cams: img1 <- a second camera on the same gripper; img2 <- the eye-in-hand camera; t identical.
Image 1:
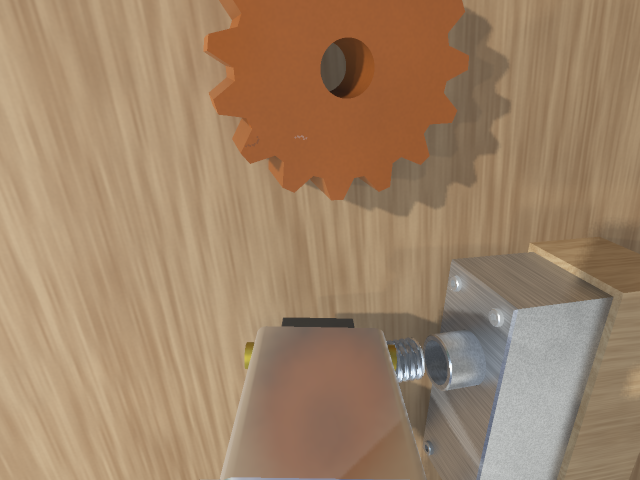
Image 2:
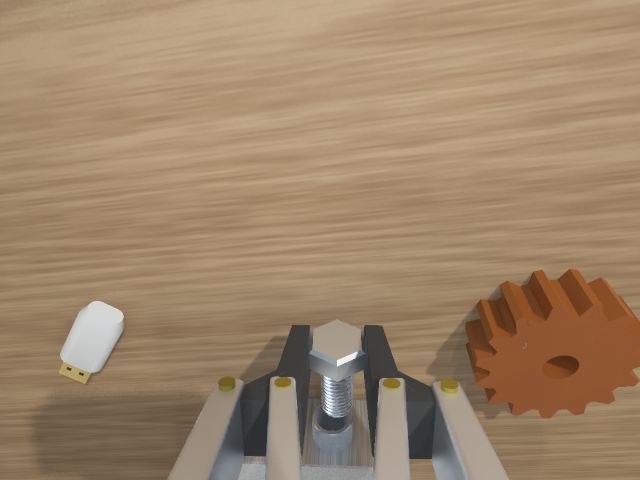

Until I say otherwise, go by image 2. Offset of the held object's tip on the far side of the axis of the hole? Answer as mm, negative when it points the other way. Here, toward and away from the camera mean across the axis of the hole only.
0.8
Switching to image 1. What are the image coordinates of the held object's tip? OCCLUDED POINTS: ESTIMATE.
(416, 358)
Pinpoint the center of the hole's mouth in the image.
(435, 362)
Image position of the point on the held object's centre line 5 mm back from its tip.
(399, 360)
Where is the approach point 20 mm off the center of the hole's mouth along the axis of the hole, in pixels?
(370, 372)
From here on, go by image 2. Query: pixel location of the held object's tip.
(337, 404)
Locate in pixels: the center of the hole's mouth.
(332, 416)
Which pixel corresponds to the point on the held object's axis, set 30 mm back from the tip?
(337, 350)
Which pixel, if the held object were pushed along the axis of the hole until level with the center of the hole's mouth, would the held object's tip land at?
(337, 414)
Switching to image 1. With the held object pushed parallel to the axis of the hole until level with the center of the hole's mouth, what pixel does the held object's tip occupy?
(435, 355)
